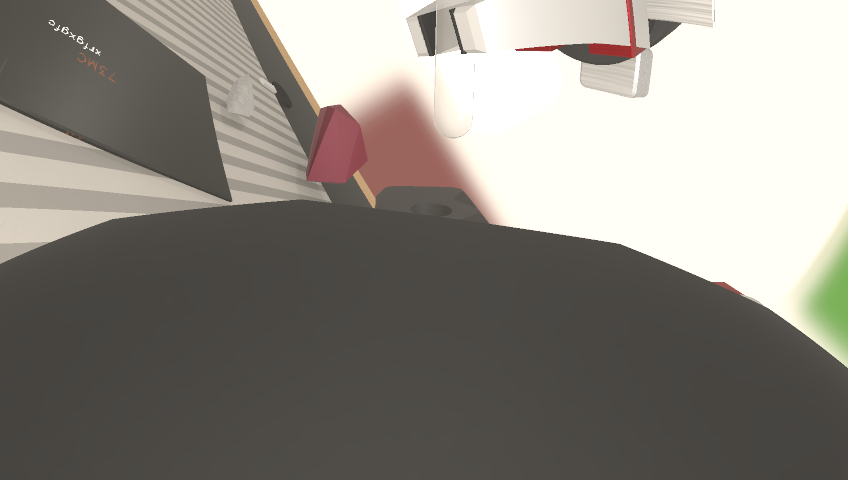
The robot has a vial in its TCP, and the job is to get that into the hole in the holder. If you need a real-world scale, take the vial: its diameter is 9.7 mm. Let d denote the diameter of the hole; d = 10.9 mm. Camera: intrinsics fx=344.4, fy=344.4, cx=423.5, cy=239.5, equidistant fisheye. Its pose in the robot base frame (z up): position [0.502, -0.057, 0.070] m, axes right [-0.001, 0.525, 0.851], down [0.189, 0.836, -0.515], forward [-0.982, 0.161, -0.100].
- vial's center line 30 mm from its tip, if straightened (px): [459, 19]
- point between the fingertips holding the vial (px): [439, 34]
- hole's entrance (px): [431, 209]
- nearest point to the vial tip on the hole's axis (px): [435, 137]
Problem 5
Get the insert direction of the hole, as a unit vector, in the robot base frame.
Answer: [-0.22, 0.80, -0.55]
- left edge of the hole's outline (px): [410, 208]
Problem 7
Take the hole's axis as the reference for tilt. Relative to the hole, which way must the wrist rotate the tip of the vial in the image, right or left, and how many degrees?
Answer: Left, 2 degrees
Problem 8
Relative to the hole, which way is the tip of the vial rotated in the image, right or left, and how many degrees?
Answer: Right, 2 degrees
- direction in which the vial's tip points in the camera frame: [-0.02, 0.92, 0.40]
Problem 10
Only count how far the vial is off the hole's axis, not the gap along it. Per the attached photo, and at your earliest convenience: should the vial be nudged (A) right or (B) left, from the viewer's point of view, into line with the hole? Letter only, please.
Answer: B
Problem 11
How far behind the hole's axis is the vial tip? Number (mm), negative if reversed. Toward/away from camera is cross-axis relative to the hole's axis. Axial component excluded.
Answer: 2
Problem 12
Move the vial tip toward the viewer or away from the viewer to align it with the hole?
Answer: toward
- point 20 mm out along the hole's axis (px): [435, 131]
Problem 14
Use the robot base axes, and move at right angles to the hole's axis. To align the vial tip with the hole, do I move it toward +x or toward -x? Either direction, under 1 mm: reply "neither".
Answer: +x
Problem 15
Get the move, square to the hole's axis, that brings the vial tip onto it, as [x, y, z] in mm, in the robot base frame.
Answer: [2.1, -2.0, -3.8]
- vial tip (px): [452, 137]
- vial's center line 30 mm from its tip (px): [456, 19]
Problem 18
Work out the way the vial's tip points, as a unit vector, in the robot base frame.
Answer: [-0.22, 0.82, -0.53]
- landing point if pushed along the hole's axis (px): [447, 207]
